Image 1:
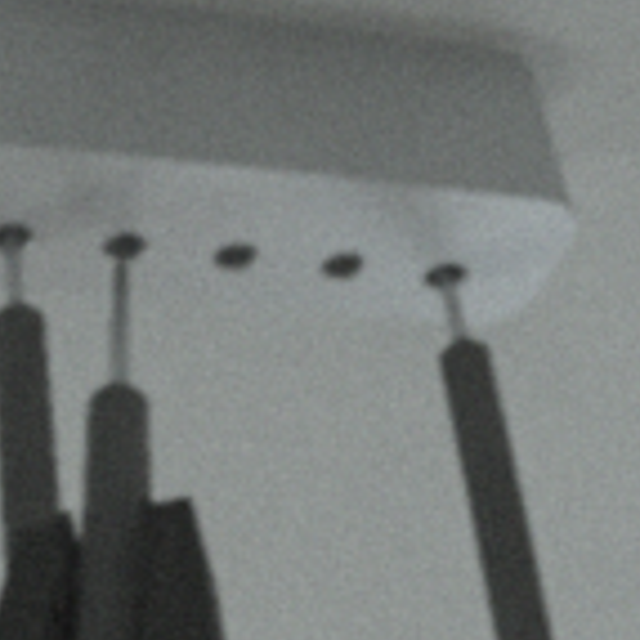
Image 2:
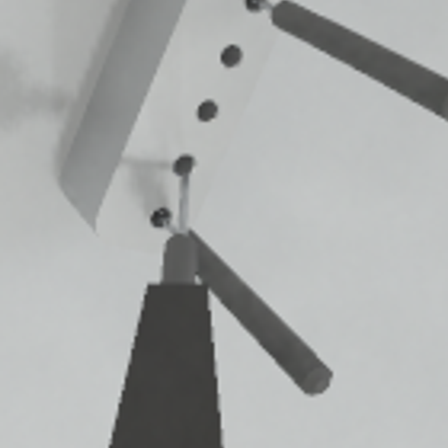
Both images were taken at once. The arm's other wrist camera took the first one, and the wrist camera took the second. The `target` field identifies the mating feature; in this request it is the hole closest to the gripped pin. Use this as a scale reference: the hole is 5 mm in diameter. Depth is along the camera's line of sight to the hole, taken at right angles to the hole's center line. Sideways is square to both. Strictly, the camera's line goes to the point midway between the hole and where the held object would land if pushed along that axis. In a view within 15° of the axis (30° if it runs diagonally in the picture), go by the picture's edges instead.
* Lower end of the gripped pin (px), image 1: (121, 260)
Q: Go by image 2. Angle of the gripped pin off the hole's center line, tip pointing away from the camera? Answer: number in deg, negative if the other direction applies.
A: 20
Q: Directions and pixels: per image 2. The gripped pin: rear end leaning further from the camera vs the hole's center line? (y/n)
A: No
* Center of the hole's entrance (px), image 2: (184, 165)
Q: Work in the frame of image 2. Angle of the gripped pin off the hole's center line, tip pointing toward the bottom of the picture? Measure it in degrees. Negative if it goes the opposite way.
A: -20
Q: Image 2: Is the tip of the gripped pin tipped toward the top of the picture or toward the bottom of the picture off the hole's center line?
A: Up
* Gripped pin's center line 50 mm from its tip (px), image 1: (116, 500)
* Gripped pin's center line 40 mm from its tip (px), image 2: (179, 265)
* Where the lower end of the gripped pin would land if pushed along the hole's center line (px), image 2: (183, 168)
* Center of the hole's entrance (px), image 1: (125, 249)
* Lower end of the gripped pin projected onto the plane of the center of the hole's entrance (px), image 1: (119, 248)
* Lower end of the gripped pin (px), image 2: (186, 171)
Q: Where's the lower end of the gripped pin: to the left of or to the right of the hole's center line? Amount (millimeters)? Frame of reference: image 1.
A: Left, 0.7 mm
